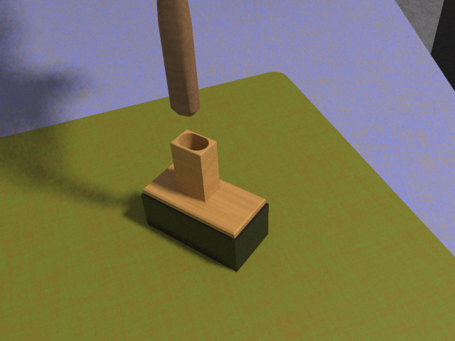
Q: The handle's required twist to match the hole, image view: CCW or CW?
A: CW
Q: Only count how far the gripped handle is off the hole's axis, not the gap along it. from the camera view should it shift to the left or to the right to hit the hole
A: to the right
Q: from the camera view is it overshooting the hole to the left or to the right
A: to the left
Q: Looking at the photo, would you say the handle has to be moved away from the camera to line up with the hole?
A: Yes
